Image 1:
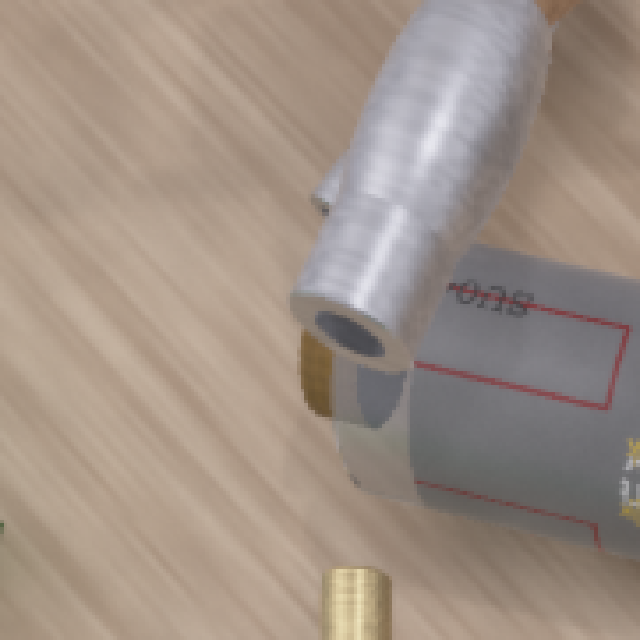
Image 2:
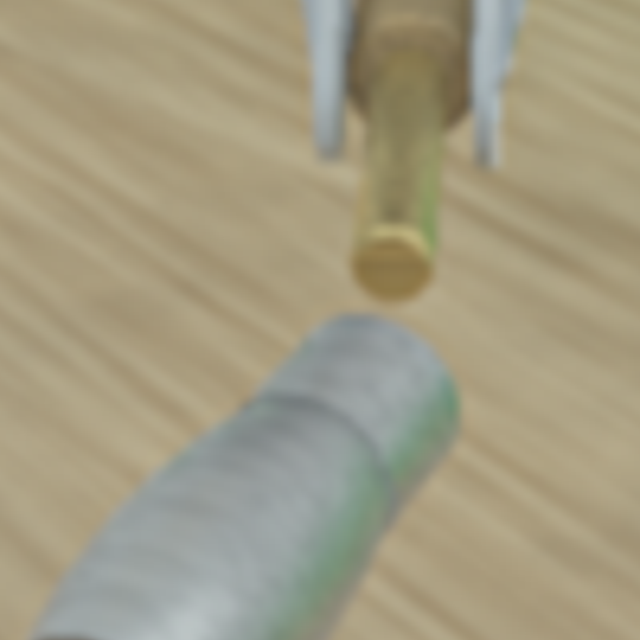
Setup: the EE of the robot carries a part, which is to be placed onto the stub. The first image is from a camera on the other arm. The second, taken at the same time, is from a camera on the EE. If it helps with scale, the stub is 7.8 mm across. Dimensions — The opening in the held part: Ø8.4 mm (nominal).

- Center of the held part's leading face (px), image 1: (349, 335)
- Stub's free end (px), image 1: (357, 574)
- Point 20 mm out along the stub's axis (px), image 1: (360, 405)
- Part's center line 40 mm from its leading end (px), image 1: (486, 40)
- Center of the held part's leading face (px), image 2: (379, 393)
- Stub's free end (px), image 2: (392, 269)
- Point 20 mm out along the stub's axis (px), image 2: (380, 386)
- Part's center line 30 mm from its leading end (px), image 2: (199, 605)
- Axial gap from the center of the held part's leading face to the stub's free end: 26.8 mm
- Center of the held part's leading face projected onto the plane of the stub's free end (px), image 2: (396, 234)
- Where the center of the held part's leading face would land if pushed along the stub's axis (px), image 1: (345, 564)
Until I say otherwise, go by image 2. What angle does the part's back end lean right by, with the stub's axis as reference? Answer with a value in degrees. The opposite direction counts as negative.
-22
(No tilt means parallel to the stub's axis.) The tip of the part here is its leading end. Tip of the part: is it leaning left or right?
Right.
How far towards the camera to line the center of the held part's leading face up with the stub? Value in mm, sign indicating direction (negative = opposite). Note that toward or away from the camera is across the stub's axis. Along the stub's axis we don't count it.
-3.4
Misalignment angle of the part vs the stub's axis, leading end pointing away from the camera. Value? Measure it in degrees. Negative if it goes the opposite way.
-4
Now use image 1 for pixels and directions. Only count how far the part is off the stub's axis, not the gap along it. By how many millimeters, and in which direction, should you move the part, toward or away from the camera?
3.2 mm away from the camera
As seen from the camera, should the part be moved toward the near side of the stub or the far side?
far
